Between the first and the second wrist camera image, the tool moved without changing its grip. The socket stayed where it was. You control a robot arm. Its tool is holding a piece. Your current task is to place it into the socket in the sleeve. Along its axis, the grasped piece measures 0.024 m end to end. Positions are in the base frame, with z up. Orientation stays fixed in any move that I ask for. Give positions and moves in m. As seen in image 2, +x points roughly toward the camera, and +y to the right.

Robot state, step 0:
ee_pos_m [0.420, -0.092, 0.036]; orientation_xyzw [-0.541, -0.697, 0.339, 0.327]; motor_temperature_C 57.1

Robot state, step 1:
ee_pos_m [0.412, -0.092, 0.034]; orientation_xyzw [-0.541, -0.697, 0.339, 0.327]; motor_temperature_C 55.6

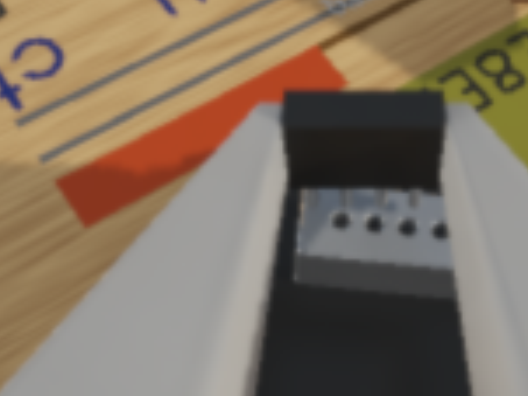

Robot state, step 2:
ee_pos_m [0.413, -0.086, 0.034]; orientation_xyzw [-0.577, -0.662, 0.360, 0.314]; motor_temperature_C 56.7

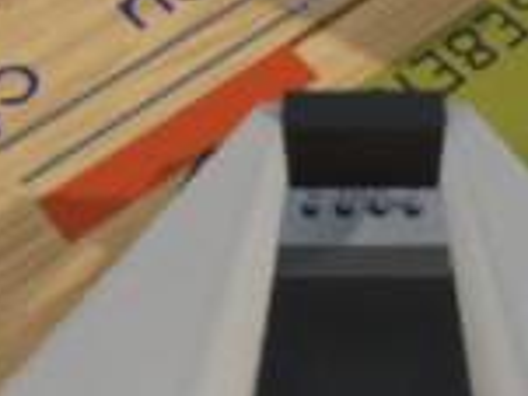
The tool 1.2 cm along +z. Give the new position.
[0.413, -0.086, 0.046]
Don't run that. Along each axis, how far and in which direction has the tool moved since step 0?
[-0.007, 0.006, -0.002]
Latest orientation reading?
[-0.577, -0.662, 0.360, 0.314]
